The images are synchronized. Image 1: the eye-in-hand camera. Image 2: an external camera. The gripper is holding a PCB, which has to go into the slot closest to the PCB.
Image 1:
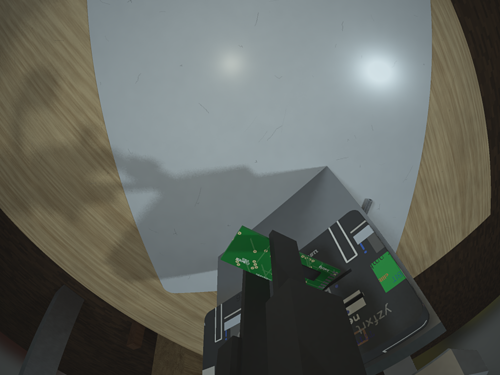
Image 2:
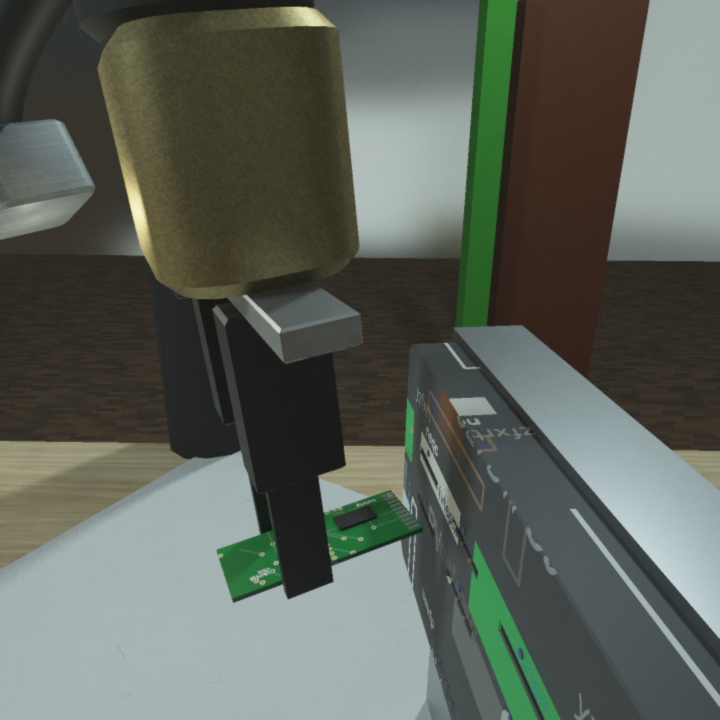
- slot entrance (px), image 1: [334, 280]
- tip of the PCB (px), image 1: [327, 283]
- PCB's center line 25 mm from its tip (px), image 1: [289, 269]
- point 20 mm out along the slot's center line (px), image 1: [315, 266]
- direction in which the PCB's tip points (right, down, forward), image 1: [0.87, 0.46, 0.20]
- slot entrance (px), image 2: [425, 514]
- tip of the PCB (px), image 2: [406, 509]
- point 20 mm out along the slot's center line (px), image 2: [363, 518]
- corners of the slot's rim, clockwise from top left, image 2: [417, 492], [433, 534], [433, 540], [417, 497]
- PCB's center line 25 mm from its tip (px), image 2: [332, 536]
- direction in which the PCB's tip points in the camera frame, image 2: [0.92, -0.24, 0.32]
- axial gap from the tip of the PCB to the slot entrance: 6.8 mm
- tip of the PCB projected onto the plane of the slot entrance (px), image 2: [427, 508]
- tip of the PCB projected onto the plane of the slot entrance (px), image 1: [333, 288]
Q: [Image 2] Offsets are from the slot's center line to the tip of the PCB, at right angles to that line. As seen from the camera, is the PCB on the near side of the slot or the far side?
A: near
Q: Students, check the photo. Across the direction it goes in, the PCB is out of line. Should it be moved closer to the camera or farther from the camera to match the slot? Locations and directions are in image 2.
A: Farther
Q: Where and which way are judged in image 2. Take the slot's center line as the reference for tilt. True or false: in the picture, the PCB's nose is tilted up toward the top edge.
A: True
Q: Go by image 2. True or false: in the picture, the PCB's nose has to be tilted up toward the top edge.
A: False
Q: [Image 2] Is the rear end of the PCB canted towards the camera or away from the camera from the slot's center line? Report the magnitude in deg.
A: 9 degrees towards
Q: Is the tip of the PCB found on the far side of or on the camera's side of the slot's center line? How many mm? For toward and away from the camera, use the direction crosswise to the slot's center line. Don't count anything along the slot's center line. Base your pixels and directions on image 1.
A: 2.8 mm to the camera's side
